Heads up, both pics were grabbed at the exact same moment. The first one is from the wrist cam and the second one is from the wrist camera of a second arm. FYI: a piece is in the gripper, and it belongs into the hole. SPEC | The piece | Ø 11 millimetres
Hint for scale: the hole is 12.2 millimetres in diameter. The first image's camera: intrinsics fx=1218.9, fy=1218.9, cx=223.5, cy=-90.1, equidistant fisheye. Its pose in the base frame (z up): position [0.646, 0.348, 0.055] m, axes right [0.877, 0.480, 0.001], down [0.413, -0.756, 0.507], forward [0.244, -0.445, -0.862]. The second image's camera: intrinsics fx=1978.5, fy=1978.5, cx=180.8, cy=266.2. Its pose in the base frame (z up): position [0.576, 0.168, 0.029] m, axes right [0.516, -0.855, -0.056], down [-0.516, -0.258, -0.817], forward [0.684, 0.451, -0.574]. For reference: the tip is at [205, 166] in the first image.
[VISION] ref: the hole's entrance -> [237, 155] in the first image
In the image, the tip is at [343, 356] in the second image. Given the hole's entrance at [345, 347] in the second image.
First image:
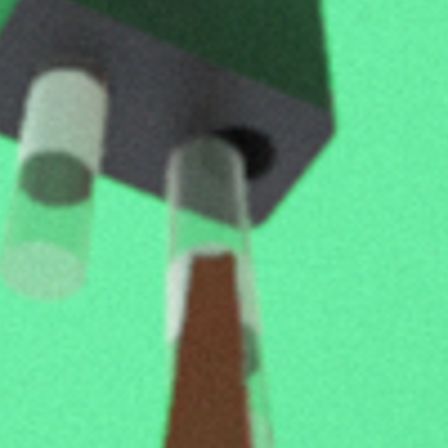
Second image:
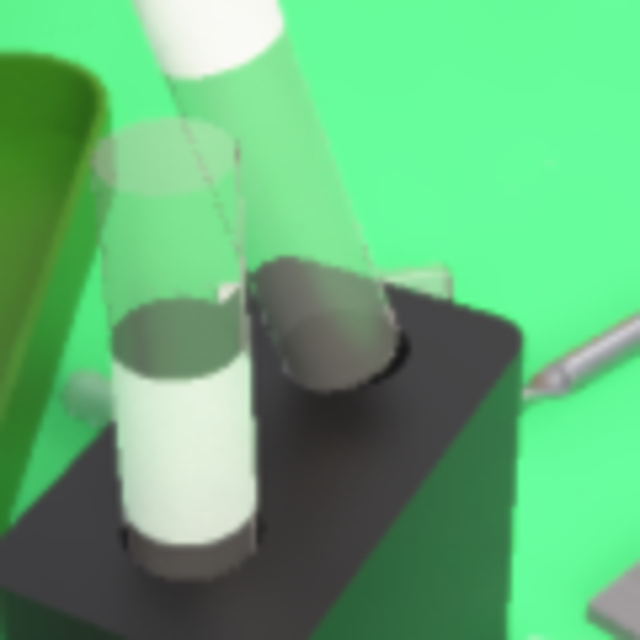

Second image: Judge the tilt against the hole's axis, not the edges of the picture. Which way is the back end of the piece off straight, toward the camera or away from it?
Away from the camera, by 2°.
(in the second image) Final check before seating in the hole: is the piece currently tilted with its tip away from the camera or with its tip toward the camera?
It is tilted with its tip 2° toward the camera.
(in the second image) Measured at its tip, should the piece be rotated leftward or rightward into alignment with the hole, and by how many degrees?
Leftward, 17°
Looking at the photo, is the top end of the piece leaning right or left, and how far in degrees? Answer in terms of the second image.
Left, 17°
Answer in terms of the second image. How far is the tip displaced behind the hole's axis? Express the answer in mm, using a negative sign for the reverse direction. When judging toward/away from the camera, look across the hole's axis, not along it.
-5
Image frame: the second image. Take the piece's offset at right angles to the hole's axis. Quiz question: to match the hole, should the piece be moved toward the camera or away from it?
Away from it
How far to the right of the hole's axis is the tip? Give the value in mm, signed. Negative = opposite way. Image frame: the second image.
0
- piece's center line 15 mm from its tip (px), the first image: [207, 212]
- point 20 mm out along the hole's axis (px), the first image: [239, 248]
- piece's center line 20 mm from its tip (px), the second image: [274, 179]
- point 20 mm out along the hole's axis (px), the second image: [343, 170]
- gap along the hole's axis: 3 mm
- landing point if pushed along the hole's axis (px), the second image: [344, 381]
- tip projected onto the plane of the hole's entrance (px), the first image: [205, 154]
